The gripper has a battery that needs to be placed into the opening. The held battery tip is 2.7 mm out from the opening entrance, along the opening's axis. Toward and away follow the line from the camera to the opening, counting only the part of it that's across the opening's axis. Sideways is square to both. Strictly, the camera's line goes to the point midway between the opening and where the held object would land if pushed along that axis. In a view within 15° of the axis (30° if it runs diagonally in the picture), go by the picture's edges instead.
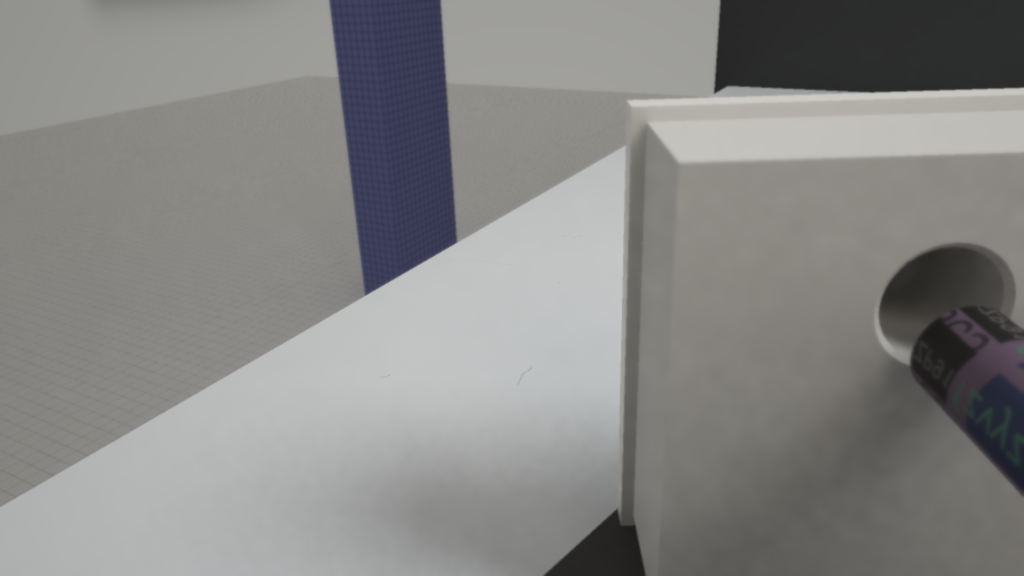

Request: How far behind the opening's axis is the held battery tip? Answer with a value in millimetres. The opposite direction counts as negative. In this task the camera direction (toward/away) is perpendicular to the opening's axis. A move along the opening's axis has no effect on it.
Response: 4.7
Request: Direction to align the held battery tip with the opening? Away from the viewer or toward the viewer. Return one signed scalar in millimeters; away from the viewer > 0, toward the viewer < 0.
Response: -4.7
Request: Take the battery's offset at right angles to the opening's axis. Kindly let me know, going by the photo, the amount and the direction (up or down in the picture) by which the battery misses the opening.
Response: Down, 2.9 mm
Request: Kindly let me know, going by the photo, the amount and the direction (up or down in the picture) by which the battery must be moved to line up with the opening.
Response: Up, 2.9 mm
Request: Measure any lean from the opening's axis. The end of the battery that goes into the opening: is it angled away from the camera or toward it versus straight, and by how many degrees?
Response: Toward the camera, 3.8°
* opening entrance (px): [944, 307]
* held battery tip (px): [960, 349]
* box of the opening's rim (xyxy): [881, 249, 1008, 361]
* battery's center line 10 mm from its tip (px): [1005, 391]
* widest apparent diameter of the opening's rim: 134 px
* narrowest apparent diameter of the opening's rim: 104 px
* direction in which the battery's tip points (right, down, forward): [-0.05, -0.43, 0.90]
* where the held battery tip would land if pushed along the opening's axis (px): [950, 340]
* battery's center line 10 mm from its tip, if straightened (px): [1003, 387]
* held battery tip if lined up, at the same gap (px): [954, 316]
